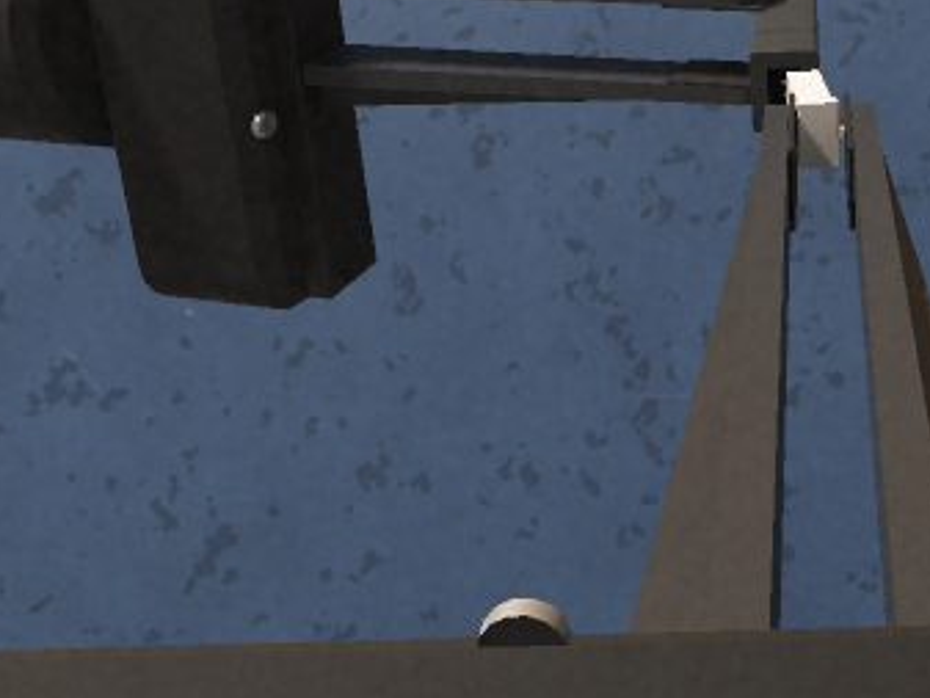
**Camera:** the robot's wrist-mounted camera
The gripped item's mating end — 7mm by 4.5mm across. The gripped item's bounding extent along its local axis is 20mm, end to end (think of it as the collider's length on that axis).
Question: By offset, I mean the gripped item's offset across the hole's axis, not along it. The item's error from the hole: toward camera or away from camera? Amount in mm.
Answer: Toward camera, 2.2 mm.
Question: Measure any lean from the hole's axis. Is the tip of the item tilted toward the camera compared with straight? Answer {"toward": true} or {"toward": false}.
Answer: {"toward": false}
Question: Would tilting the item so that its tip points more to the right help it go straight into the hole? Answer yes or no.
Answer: yes
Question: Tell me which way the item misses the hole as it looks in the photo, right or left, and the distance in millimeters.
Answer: Right, 2.7 millimeters
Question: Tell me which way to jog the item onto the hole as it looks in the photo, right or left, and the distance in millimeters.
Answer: Left, 2.7 millimeters
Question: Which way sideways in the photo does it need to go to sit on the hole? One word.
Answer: left
